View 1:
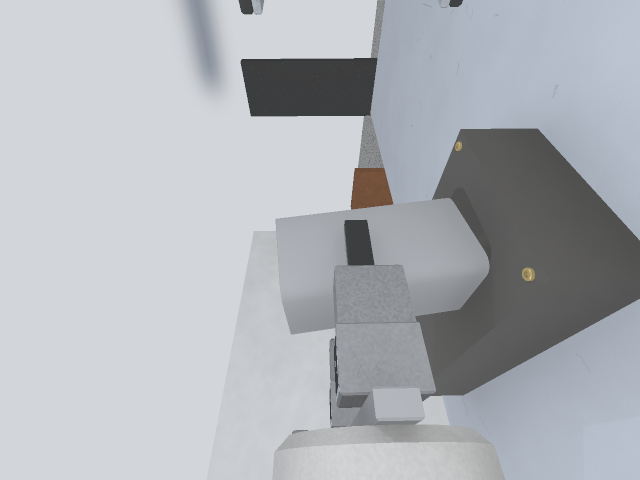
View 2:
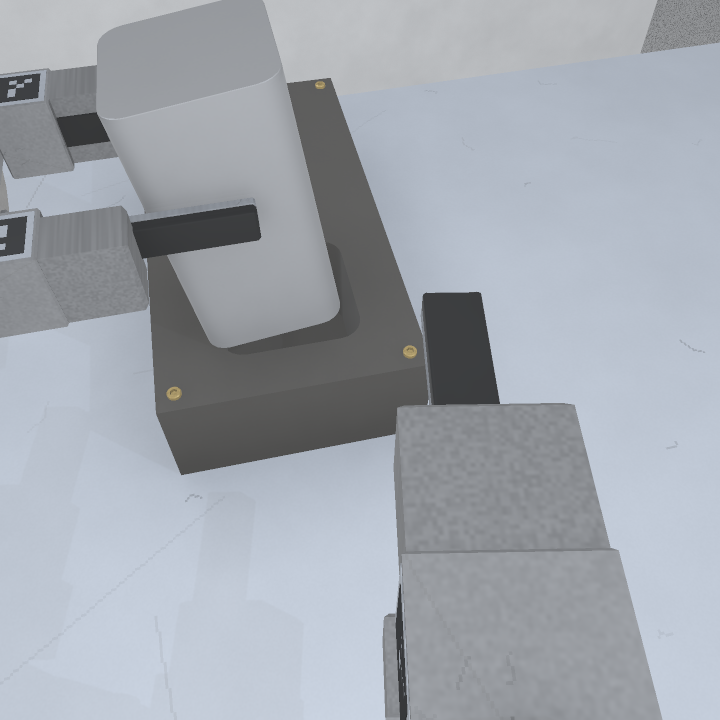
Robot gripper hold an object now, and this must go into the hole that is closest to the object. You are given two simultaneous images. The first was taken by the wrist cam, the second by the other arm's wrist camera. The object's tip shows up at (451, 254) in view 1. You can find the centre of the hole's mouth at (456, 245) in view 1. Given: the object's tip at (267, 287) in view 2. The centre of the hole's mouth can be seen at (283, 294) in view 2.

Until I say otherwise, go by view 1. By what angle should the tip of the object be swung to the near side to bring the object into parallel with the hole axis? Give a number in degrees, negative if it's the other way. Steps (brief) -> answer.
If it were straight, the object would be seen about 65° from end-on
It's seen about 62° from end-on
Its rear end leans 65 - 62 = 3° to the near side, so its tip points to the far side
Answer: 3
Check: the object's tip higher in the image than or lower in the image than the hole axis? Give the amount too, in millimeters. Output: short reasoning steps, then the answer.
Tip at (451, 254), hole at (456, 245)
Gap along the axis ≈ 3.2 mm
Pushed straight in, it lands at (458, 254)
Its miss has a component of 9.4 px toward the bottom of the picture
Scale that way ≈ 2.12 px/mm
Offset = 9.4 / 2.12 = 4.4 mm
Answer: lower, 4.4 mm
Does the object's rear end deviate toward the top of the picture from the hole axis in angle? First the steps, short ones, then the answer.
Tip at (451, 254)
50 mm back along its center line: (347, 268)
If it were straight, that would be at (345, 255)
The difference has a component of 13.1 px toward the bottom of the picture
At about 2.17 px/mm, that's 13.1 / 2.17 = 6.0 mm
Its rear end leans asin(6.0 / 50) = 7° that way, so its tip points toward the top of the picture
Answer: no
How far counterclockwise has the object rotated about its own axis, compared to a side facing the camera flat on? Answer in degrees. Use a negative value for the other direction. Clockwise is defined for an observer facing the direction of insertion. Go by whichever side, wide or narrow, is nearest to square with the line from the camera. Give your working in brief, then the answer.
Across its tip, its midline runs from (434, 222) to (472, 293)
Square to the camera, that would run from (443, 211) to (460, 298)
So it's rolled about 32° counterclockwise
Answer: 32
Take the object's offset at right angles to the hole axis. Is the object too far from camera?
No
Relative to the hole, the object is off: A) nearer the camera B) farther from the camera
A
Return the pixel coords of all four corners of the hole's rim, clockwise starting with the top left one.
(459, 179), (496, 255), (454, 307), (431, 238)
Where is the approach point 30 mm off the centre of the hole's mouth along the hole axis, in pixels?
(393, 245)
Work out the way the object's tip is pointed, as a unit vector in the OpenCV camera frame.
[0.99, -0.13, 0.07]
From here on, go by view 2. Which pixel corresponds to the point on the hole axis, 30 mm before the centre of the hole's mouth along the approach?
(274, 222)
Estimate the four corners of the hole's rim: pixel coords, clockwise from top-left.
(209, 258), (336, 238), (365, 334), (222, 358)
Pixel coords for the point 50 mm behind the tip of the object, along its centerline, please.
(221, 156)
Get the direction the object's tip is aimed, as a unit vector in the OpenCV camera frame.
[0.14, 0.60, 0.79]
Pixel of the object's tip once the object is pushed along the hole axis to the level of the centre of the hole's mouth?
(268, 293)
